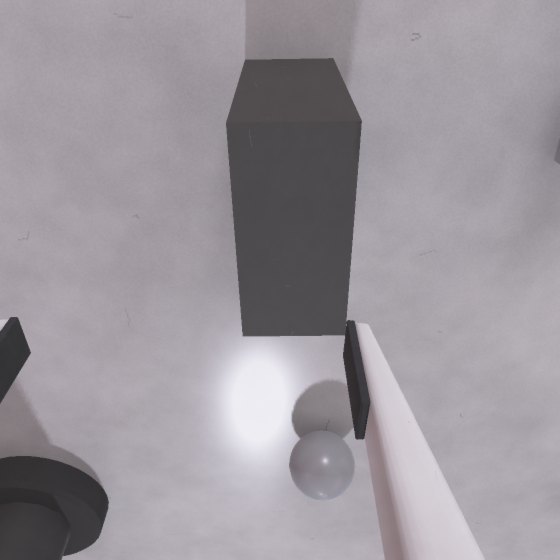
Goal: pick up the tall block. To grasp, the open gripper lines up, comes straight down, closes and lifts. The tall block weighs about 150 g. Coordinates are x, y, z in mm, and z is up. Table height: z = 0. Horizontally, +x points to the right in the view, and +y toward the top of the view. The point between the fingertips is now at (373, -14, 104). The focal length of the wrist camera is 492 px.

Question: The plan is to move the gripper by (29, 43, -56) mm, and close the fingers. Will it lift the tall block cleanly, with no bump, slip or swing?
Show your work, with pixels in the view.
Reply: Open fingertips: (165, 90) and (435, 93)
Their height above the table: 48 mm
Way in: clear.
The fingers overlap it by 28 mm from their tips.
Width at the pads: 31 mm
Once gripped, the pads press on it head-on.
Weight: about 150 g
Center of mass: (291, 187), 32 mm horizontally from the middle of where it's gripped
The pads can hold that.
Answer: Yes.

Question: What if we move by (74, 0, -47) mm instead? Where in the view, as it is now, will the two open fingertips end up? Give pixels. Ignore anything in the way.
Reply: (319, 237) and (558, 240)

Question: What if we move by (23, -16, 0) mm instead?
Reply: (131, 381) and (427, 384)
